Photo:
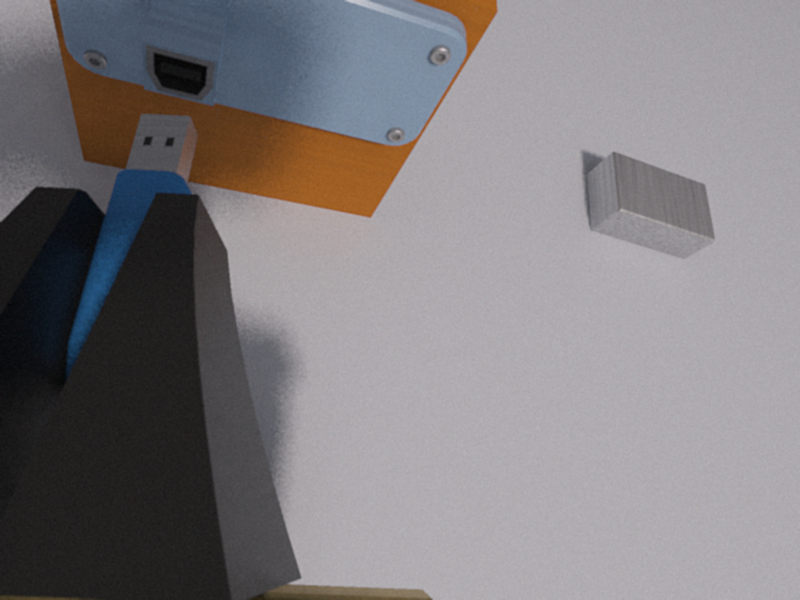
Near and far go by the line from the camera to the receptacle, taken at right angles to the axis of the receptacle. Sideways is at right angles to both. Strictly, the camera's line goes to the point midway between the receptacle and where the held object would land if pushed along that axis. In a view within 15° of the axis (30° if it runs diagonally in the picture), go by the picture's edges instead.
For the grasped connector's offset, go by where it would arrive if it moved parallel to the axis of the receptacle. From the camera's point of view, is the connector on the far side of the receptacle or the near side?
The far side

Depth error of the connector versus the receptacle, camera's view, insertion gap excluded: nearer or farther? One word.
farther

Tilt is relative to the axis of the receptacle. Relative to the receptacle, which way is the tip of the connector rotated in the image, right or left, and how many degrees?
Right, 2 degrees

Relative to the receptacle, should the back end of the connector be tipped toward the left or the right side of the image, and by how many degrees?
Toward the right side, 2 degrees

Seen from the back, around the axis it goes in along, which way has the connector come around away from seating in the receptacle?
Counterclockwise

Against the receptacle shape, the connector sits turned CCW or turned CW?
CCW
